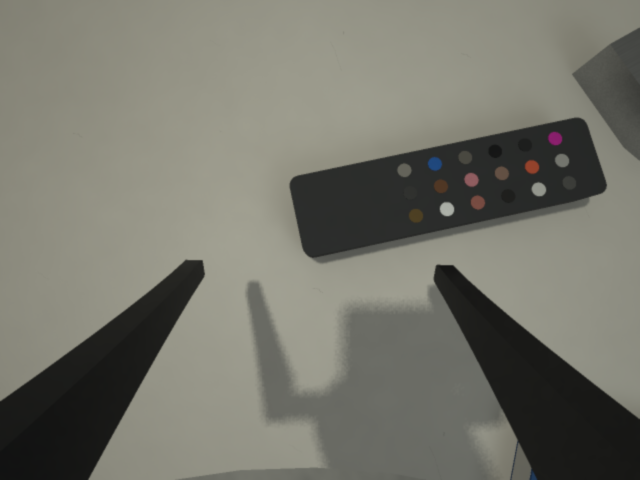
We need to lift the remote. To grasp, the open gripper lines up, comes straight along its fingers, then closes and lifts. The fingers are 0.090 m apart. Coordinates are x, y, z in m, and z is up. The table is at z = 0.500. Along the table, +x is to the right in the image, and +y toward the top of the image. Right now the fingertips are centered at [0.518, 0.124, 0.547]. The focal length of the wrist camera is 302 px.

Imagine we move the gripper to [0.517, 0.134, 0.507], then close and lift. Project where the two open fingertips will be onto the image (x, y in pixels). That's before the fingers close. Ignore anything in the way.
[230, 248] and [401, 251]

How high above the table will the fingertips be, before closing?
0.007 m

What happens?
A finger catches its edge, and pushes it aside.
